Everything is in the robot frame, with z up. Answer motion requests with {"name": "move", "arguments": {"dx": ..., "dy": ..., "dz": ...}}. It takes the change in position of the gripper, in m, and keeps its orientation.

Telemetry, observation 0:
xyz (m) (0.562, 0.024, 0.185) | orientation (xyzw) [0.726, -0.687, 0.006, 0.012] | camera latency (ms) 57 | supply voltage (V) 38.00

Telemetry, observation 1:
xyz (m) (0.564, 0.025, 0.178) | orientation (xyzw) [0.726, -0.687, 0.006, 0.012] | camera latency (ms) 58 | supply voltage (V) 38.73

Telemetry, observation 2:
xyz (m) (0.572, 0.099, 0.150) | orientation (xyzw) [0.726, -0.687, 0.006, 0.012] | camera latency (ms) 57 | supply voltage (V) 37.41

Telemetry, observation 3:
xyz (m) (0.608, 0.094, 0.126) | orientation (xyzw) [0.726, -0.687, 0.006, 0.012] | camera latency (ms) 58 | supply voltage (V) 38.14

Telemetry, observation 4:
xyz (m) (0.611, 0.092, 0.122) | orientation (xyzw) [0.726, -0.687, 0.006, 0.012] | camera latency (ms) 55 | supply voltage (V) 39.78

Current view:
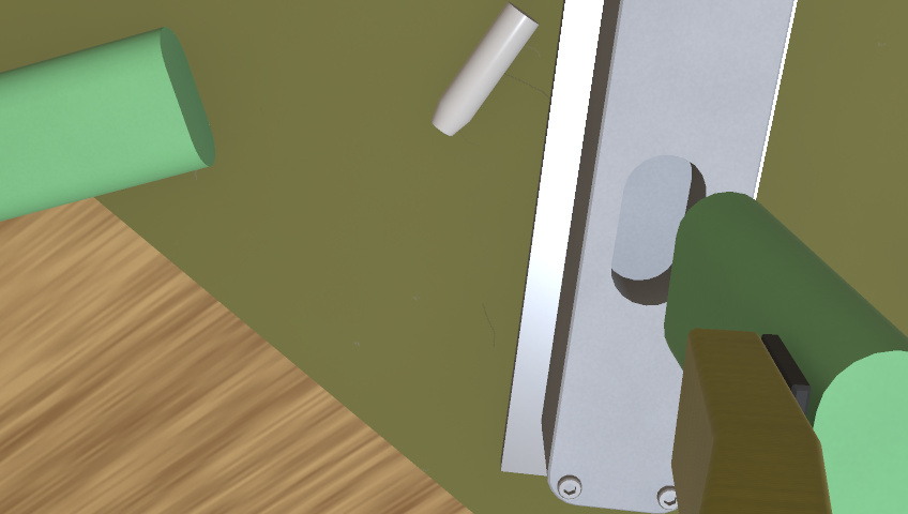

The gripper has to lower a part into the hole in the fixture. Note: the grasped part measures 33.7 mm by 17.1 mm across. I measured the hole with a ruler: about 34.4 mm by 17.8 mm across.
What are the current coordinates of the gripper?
(0.611, 0.092, 0.122)
